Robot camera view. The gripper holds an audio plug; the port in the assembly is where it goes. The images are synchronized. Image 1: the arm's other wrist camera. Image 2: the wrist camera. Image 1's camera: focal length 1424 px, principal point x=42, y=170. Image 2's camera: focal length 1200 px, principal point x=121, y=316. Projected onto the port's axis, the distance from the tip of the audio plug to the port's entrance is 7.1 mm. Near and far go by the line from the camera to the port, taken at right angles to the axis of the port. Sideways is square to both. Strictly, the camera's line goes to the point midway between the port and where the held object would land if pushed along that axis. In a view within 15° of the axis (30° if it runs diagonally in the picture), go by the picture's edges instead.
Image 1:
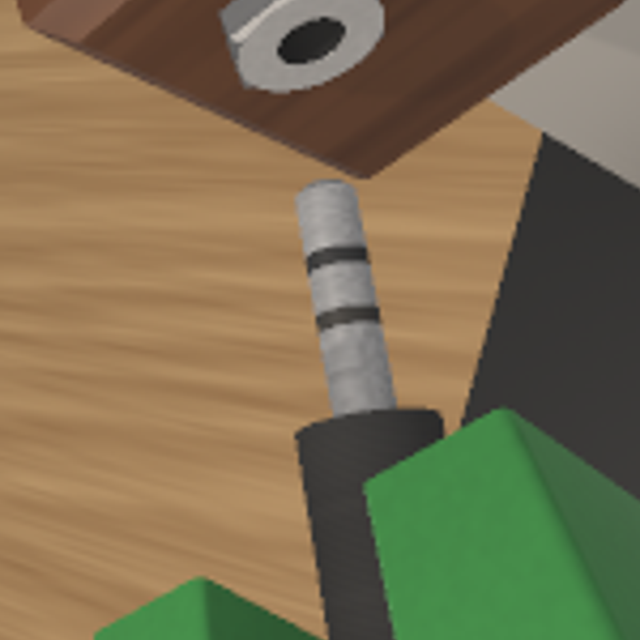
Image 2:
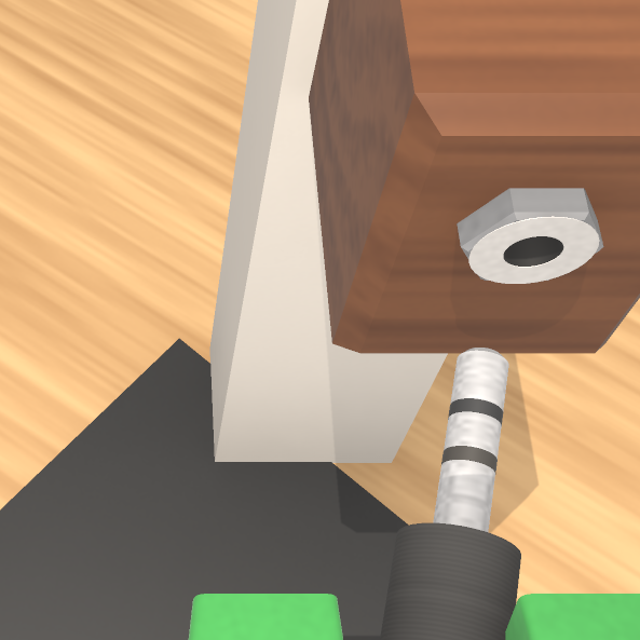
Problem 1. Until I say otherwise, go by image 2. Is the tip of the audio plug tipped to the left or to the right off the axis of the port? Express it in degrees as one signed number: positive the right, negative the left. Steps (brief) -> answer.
Tip at x=483, y=355
10 mm back along its center line: x=465, y=488
If it were straight, that would be at x=505, y=490
The difference has a component of 39.1 px to the left
At about 15.66 px/mm, that's 39.1 / 15.66 = 2.5 mm
Its rear end leans asin(2.5 / 10) = 14° that way, so its tip points to the right
So: 14
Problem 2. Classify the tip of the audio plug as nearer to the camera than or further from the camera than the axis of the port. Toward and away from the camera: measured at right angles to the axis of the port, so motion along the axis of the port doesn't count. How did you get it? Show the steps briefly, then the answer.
Image 2: tip at x=483, y=355, port at x=533, y=251
Image 1: tip at x=323, y=186, port at x=311, y=41
Let g be the gap along the axis, d the offset away from image 2's camera, and s the offset to the right in image 2
s ≈ -4.5 mm
In image 2 it looks 6.5 mm out along the axis: 0.86 g + 0.5 d + 0.01 s = 6.5
In image 1 it looks -2.8 mm across the axis (right is positive): 0.68 d + 0.73 s = -2.8
Solving: g = 7.2 mm, d = 0.7 mm
So: further
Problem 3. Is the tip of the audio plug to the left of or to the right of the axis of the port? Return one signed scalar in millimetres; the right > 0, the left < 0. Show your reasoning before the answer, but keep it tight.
Tip at x=483, y=355, port at x=533, y=251
Gap along the axis ≈ 7.1 mm
Pushed straight in, it lands at x=469, y=268
Its miss has a component of 65.9 px to the left
Scale that way ≈ 14.56 px/mm
Offset = 65.9 / 14.56 = 4.5 mm
So: -4.5
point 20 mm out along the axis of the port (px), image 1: x=446, y=337
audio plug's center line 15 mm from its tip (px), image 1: x=371, y=444
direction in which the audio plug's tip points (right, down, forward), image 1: [-0.09, -0.92, 0.38]
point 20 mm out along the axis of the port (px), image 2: x=586, y=519
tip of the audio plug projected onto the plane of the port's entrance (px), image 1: x=283, y=92
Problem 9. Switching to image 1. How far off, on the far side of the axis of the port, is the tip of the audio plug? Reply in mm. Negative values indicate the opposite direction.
3.7
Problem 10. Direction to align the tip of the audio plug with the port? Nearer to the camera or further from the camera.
nearer
